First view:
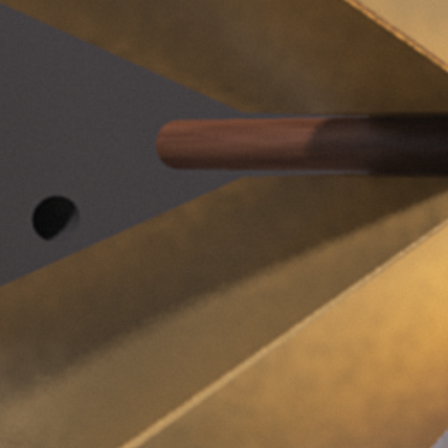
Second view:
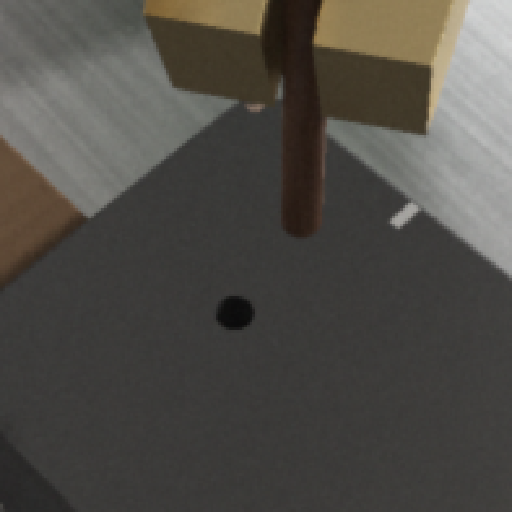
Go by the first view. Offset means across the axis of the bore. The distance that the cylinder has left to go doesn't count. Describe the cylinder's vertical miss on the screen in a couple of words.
Too far up

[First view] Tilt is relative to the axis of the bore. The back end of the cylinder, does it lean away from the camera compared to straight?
Yes

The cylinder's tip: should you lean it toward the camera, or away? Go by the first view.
away

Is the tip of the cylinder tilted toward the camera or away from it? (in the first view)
toward
